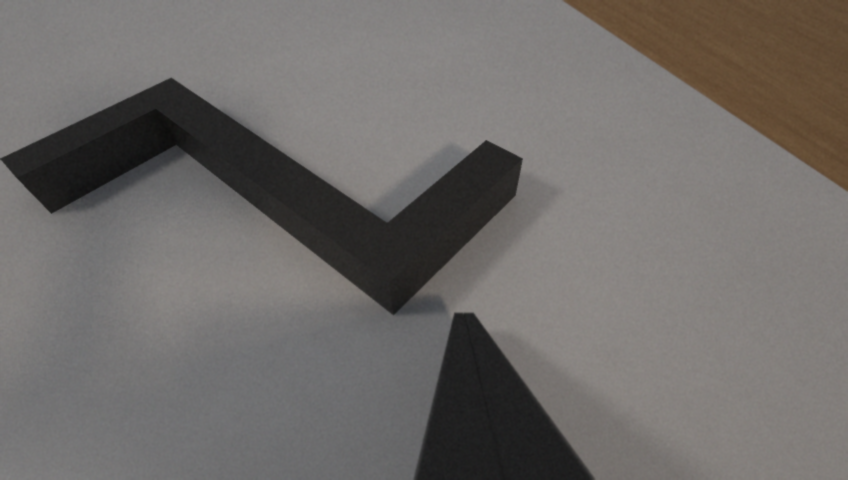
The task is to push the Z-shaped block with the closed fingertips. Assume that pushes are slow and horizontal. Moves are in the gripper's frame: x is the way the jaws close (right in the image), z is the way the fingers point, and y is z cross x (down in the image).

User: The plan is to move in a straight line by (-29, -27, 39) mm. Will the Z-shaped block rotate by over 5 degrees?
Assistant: Yes

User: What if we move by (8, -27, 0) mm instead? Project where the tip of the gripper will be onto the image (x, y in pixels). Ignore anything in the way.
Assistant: (493, 242)

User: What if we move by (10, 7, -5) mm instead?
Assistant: (499, 361)
